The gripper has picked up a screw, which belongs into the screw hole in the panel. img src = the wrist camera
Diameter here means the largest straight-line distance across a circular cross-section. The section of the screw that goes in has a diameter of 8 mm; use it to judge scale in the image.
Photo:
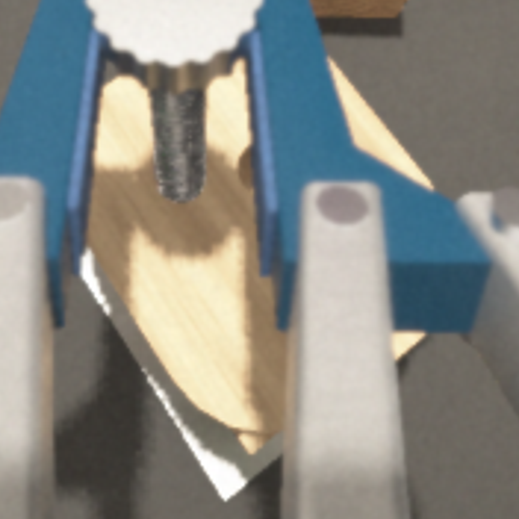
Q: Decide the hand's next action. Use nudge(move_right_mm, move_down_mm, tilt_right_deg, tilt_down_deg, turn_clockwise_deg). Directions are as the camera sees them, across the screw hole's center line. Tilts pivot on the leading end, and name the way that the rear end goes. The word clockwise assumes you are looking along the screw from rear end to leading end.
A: nudge(14.0, -3.3, 1, 12, 0)
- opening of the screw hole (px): [266, 167]
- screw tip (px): [180, 180]
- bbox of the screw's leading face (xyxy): [156, 157, 205, 203]
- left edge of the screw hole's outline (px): [237, 167]
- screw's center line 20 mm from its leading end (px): [178, 123]
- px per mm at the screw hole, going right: 6.1
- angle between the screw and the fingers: 69.4°
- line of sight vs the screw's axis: 22.5°
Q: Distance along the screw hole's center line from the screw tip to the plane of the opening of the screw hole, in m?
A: Unclear from nearly end-on: about 0.000 to 0.011 m. A look from the side would help.
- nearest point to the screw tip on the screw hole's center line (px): [269, 158]
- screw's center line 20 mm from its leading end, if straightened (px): [180, 151]
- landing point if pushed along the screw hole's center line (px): [180, 188]
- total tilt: 11.7°
